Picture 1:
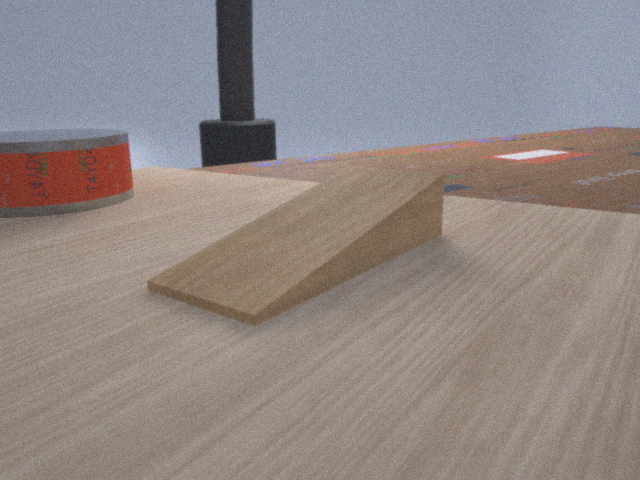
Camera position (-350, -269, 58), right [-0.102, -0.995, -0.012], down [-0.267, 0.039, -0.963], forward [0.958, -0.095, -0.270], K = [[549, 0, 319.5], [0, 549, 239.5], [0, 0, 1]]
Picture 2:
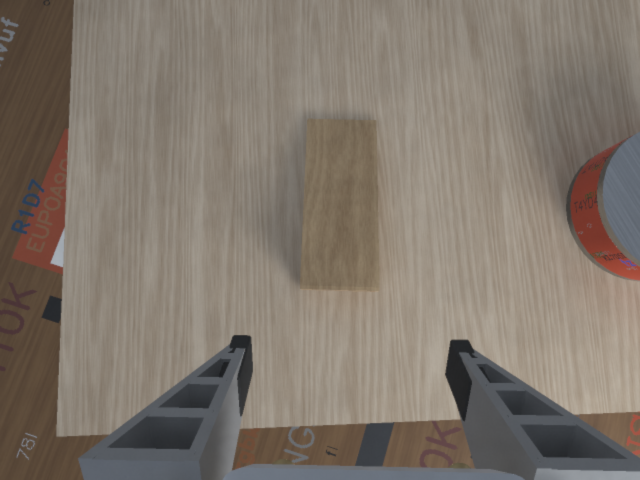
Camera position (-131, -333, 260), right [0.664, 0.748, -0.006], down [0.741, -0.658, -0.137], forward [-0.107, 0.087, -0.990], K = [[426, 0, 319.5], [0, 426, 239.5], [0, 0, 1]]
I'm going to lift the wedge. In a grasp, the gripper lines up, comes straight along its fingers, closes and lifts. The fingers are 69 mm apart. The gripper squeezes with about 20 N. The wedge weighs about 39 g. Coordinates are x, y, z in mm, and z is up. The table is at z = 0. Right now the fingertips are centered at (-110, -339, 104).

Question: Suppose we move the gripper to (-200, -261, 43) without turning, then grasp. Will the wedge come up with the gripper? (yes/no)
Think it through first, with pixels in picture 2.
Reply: Open fingertips: (273, 111) and (402, 113)
Their height above the table: 43 mm
Way in: clear.
Between the pads: nothing. They close 49 mm to the side of it.
Answer: no

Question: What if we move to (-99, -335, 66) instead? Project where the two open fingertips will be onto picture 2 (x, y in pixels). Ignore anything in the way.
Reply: (290, 356) and (446, 359)

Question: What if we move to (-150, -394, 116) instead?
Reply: (39, 379) and (250, 383)

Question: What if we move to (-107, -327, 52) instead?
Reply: (292, 327) and (437, 330)

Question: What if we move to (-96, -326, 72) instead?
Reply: (309, 348) and (470, 351)
